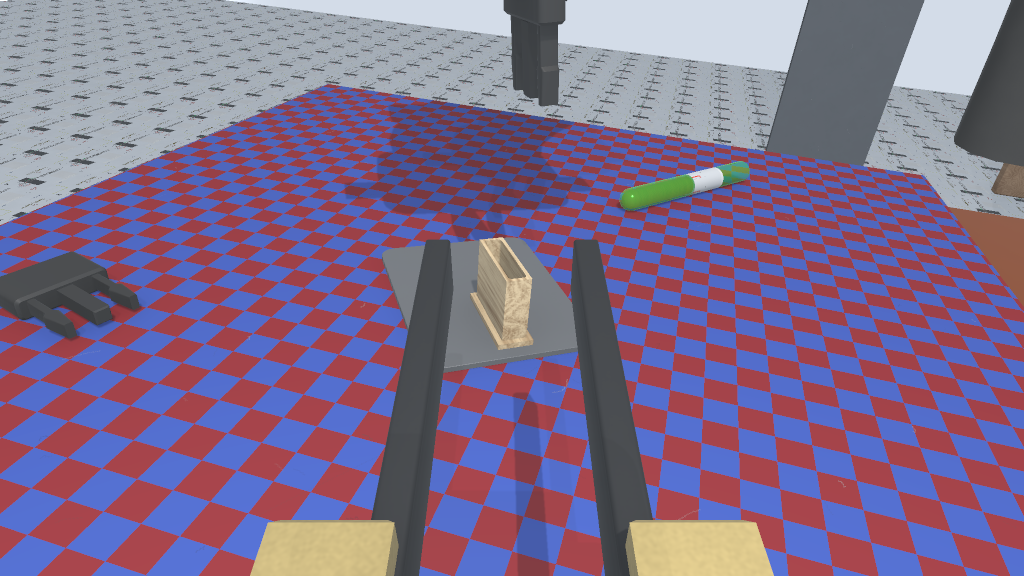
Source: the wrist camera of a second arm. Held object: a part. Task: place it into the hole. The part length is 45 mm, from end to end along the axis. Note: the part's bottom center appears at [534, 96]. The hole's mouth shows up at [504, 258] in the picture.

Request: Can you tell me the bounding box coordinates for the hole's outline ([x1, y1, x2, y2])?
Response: [483, 239, 527, 279]

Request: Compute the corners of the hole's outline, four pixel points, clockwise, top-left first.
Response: [483, 240], [500, 239], [527, 277], [509, 279]

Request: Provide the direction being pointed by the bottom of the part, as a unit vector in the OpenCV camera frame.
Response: [0.04, 0.86, 0.51]

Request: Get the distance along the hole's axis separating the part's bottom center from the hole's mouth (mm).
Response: 54.9

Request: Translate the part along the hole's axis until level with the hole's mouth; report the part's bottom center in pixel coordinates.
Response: [521, 247]

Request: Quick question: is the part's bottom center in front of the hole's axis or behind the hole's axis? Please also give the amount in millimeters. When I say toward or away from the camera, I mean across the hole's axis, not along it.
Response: 9.0 mm behind

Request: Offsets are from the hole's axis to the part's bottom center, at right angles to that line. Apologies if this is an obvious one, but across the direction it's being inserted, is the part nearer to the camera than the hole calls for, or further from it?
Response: further

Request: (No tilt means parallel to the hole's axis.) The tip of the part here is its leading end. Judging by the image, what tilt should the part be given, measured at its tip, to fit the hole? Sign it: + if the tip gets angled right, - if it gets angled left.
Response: -6°

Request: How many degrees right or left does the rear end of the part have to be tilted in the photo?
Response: 6° right.
